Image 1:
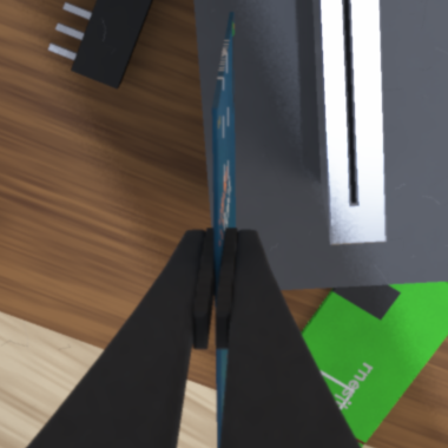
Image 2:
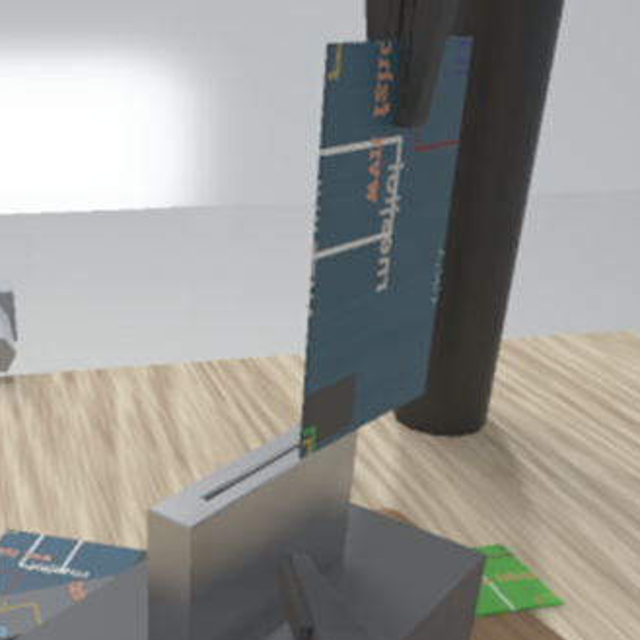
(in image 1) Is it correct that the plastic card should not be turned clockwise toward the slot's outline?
Yes
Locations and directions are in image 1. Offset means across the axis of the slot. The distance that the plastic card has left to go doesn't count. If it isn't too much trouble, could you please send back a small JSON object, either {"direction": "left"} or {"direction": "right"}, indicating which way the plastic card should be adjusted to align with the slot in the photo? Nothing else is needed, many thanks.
{"direction": "right"}
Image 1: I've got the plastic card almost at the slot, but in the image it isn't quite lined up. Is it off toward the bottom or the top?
bottom
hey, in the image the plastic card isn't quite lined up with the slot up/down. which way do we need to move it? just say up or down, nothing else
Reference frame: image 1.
up
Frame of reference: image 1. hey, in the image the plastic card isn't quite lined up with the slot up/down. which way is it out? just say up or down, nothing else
down
